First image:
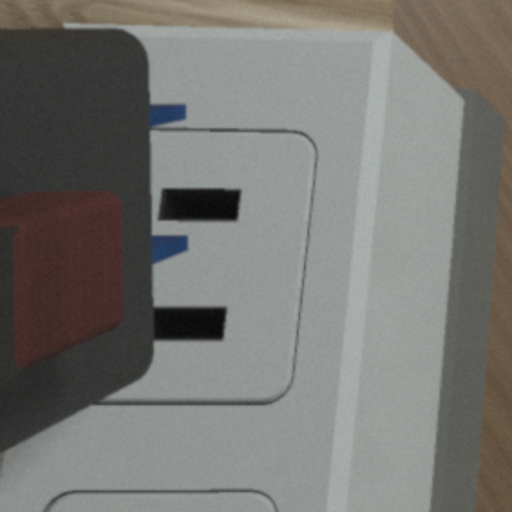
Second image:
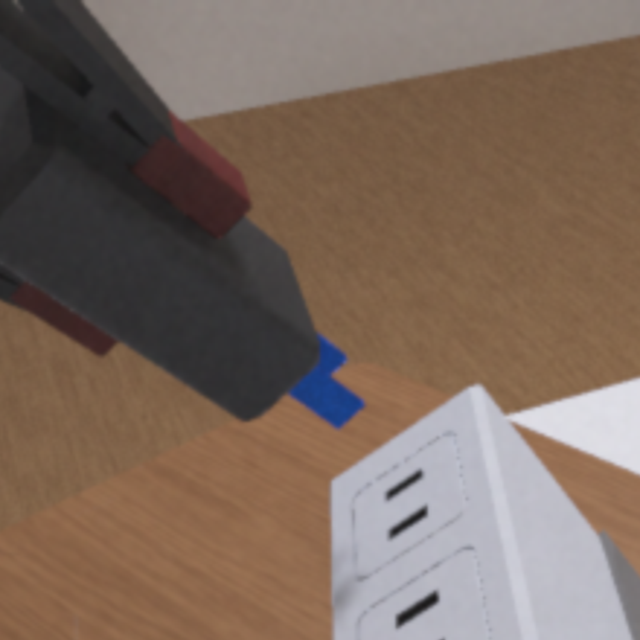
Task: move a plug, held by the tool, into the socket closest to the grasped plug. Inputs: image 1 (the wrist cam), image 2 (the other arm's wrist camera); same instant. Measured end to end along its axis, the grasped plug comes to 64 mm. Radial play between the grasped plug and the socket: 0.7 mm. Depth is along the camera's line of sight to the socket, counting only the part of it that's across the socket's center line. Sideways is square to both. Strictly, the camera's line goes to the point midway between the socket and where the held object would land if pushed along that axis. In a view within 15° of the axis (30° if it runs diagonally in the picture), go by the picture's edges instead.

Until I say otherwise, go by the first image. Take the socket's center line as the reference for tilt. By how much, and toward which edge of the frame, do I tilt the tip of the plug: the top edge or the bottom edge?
17.1° toward the bottom edge
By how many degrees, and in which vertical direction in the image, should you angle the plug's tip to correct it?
17.1° down
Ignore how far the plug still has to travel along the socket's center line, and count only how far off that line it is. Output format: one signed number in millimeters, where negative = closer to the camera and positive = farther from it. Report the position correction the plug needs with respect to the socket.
1.0
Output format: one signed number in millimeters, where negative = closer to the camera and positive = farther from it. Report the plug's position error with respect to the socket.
-1.0
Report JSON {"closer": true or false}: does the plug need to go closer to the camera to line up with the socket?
{"closer": false}
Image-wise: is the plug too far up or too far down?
Too far up
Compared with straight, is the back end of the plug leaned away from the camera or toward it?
Away from the camera
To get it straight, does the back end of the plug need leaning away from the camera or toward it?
Toward the camera
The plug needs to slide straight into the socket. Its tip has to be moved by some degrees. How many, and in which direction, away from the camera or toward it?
2.3 degrees, away from the camera.
